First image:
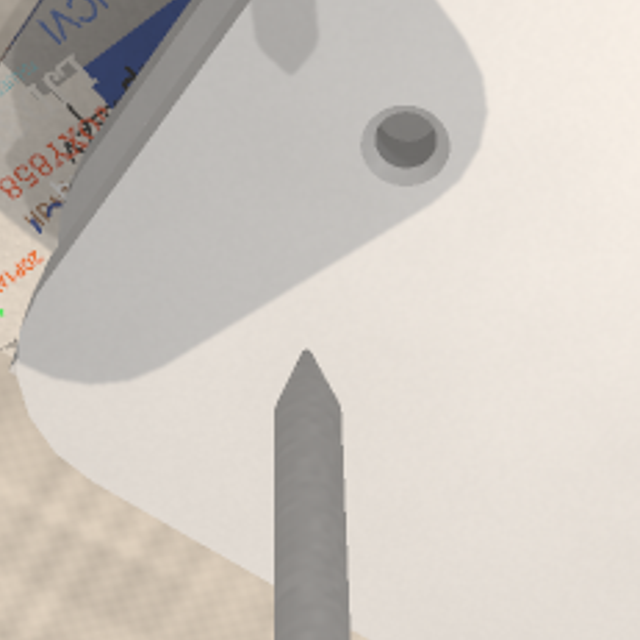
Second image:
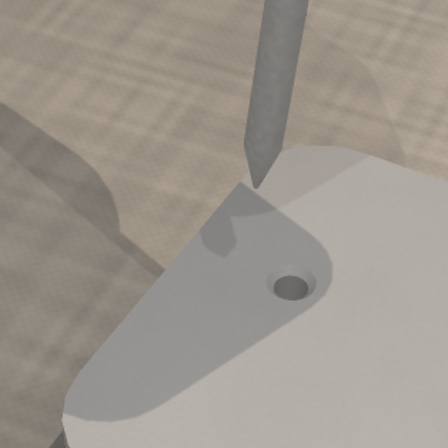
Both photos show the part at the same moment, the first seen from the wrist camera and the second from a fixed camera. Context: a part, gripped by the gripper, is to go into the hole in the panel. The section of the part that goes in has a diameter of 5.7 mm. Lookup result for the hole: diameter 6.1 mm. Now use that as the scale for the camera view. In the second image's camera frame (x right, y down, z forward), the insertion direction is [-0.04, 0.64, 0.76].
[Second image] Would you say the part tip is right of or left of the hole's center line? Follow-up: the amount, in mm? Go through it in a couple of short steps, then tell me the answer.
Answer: Tip at (255, 186), hole at (291, 282)
Gap along the axis ≈ 27.7 mm
Pushed straight in, it lands at (250, 313)
Its miss has a component of 38.6 px left
Scale that way ≈ 5.85 px/mm
Offset = 38.6 / 5.85 = 6.6 mm
So: Left, 6.6 mm
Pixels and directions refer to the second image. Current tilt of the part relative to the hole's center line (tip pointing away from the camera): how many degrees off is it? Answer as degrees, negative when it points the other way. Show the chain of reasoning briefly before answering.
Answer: If it were straight, the part would be seen about 50° from end-on
It's seen about 46° from end-on
Its tail end leans 50 - 46 = 4° toward the camera, so its tip points away from the camera
So: 4
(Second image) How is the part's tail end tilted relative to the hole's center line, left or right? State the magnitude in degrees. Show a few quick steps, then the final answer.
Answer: Tip at (255, 186)
30 mm back along its center line: (282, 25)
If it were straight, that would be at (262, 13)
The difference has a component of 20.6 px right
At about 7.5 px/mm, that's 20.6 / 7.5 = 2.7 mm
Its tail end leans asin(2.7 / 30) = 5° that way, so its tip points left
So: Right, 5°
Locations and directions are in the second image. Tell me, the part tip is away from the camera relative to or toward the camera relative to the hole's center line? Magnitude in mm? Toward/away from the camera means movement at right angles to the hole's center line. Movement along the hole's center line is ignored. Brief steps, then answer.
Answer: The second image: tip at (255, 186), hole at (291, 282)
The first image: tip at (306, 353), hole at (405, 146)
Let g be the gap along the axis, d the offset away from the second image's camera, and s the offset to the right in the second image
s ≈ -6.6 mm
In the second image it looks 14.0 mm out along the axis: 0.71 g + 0.7 d + 0.01 s = 14.0
In the first image it looks 18.7 mm out along the axis: 0.44 g - 0.89 d + 0.1 s = 18.7
Solving: g = 27.7 mm, d = -8.0 mm
So: Toward, 8.0 mm
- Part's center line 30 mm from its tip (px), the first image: (311, 583)
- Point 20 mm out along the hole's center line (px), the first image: (398, 245)
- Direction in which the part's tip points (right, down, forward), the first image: [-0.08, -0.59, 0.80]
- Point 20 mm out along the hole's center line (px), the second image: (297, 193)
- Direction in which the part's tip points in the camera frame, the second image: [-0.12, 0.58, 0.81]
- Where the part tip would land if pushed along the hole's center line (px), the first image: (325, 206)
